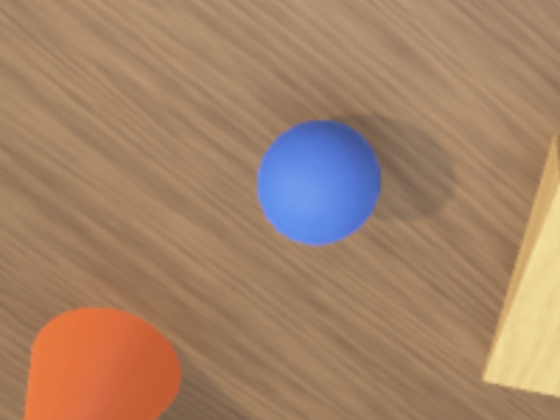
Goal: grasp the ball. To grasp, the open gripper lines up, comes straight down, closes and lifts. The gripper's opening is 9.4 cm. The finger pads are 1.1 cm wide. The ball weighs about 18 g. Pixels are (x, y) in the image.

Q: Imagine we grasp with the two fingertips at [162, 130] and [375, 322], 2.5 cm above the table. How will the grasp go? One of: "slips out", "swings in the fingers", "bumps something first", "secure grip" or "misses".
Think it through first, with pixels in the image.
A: Way in: clear.
The fingers overlap it by 0.6 cm from their tips.
They meet a corner or a slope.
That's too steep for friction to hold.
Answer: slips out
